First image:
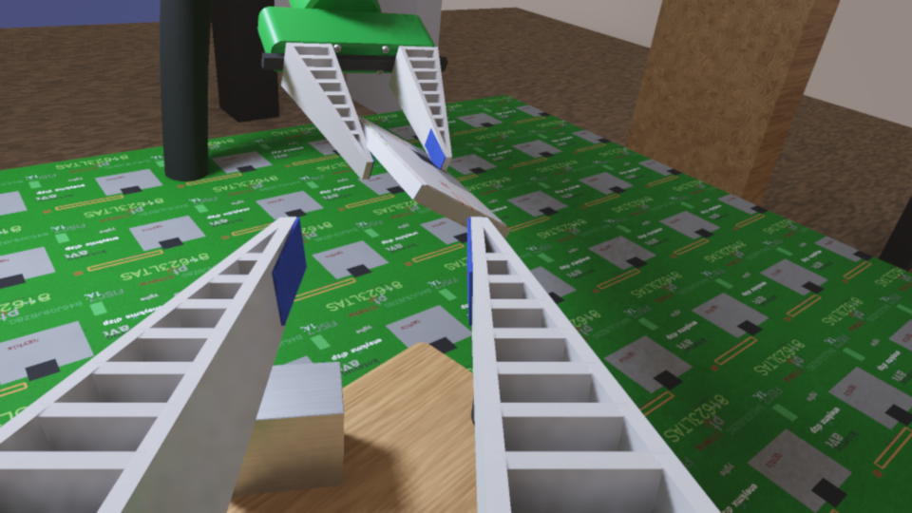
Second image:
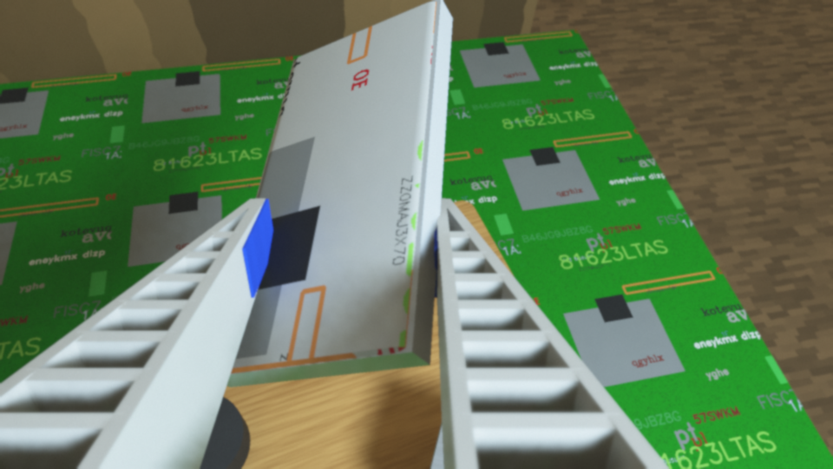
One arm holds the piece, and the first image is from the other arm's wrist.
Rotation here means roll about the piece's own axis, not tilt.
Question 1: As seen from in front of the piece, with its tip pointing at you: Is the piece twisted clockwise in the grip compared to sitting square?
Yes
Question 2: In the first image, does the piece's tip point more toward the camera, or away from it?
Toward
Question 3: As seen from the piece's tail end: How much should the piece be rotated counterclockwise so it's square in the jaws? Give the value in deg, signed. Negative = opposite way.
-28
